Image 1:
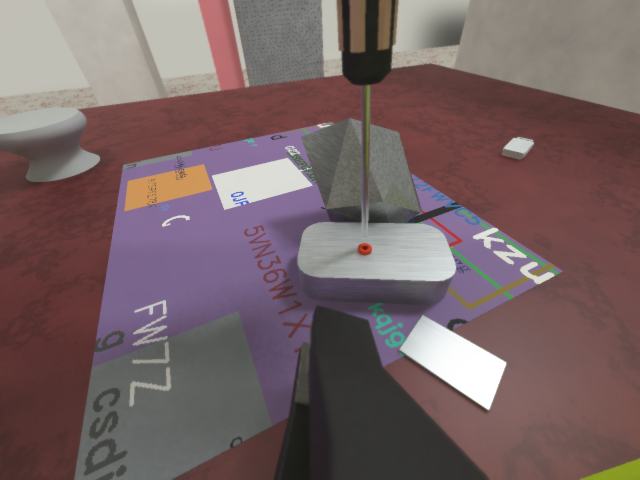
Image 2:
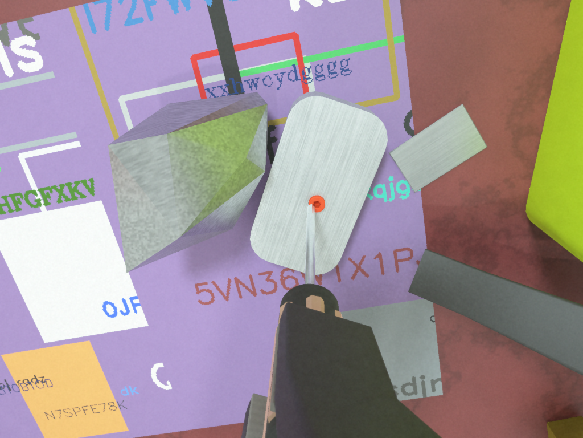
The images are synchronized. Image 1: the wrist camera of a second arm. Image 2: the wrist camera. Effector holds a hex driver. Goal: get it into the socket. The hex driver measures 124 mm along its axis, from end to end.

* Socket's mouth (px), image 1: (364, 247)
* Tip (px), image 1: (364, 236)
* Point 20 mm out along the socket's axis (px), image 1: (367, 216)
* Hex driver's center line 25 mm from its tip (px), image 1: (365, 196)
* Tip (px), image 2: (310, 207)
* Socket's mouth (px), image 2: (316, 204)
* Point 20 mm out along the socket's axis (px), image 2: (318, 221)
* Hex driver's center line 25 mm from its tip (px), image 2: (310, 232)
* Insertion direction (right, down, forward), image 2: [0.03, -0.36, 0.93]
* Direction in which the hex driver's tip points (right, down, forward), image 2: [0.04, -0.41, 0.91]
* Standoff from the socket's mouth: 5.0 mm
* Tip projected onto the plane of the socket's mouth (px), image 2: (310, 203)
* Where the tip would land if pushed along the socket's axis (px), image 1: (364, 243)
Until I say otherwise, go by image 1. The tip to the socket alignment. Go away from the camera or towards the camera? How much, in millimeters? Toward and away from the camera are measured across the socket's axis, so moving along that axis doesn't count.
2.8 mm towards
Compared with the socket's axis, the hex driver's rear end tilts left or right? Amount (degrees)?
3.0° left
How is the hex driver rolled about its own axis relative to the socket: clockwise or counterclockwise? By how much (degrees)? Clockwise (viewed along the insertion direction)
Unclear from this view: somewhere between 14.0° clockwise and 20.0° counterclockwise. I'd look again from closer, or from another side.
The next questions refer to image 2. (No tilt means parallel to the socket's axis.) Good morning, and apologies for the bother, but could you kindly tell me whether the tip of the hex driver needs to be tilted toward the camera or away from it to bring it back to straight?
Away
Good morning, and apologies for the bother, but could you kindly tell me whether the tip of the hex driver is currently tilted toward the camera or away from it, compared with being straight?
Toward
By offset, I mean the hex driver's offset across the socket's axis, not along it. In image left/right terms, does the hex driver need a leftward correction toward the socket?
No
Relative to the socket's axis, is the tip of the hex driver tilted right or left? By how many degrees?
1.1° right
